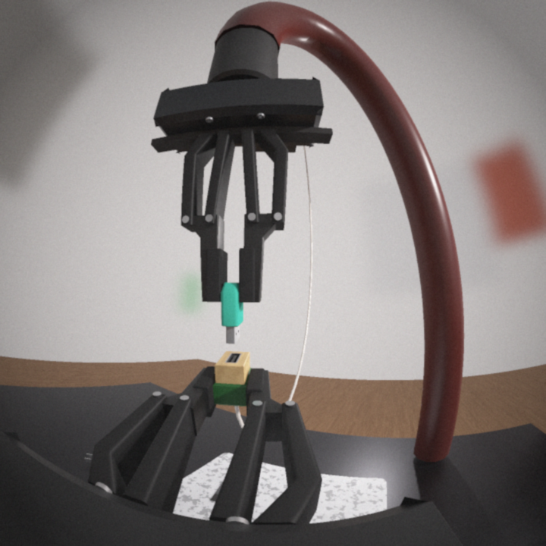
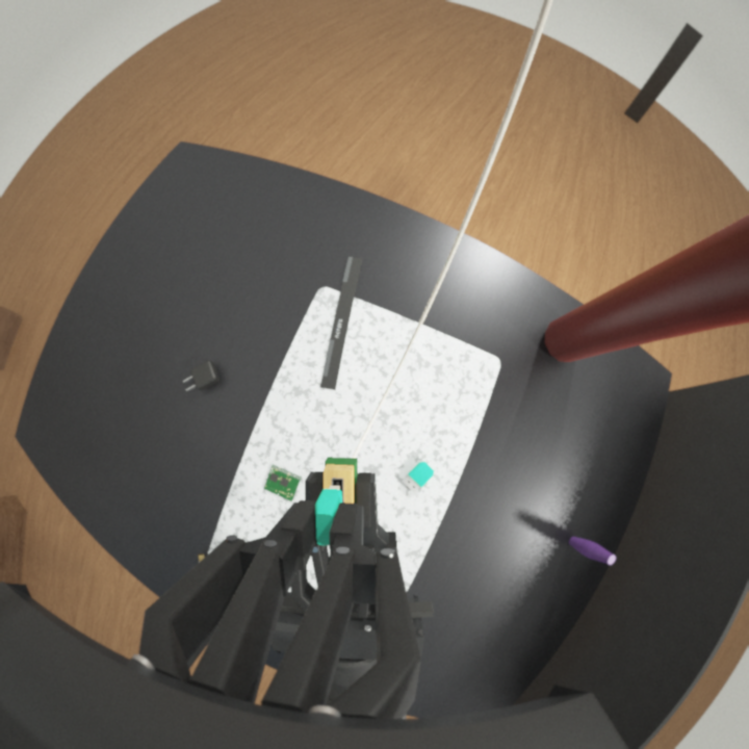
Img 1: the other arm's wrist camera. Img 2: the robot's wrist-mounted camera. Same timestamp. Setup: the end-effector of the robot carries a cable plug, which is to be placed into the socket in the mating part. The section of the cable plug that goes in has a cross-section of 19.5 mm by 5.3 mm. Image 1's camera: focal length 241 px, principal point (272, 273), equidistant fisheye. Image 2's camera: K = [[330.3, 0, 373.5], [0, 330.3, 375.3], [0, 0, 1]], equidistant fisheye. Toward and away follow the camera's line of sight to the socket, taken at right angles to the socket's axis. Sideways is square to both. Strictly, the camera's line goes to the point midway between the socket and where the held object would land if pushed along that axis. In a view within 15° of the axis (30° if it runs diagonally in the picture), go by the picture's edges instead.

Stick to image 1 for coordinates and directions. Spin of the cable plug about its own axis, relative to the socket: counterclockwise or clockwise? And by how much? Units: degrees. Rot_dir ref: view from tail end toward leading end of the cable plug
0°

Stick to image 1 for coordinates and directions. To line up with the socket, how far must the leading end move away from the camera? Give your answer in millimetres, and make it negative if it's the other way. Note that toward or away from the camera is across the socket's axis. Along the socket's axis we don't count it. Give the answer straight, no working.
-0.2
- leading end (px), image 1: (233, 340)
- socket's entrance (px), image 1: (233, 357)
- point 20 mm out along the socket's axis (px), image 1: (233, 326)
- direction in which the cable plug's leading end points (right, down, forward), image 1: [0.00, 1.00, -0.05]
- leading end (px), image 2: (335, 501)
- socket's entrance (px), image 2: (337, 494)
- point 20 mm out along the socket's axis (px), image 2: (332, 507)
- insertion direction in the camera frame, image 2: [0.02, 0.00, 1.00]
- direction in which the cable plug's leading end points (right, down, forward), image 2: [0.02, 0.00, 1.00]
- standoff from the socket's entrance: 11.5 mm
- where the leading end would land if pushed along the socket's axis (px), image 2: (337, 494)
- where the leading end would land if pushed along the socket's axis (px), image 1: (233, 357)
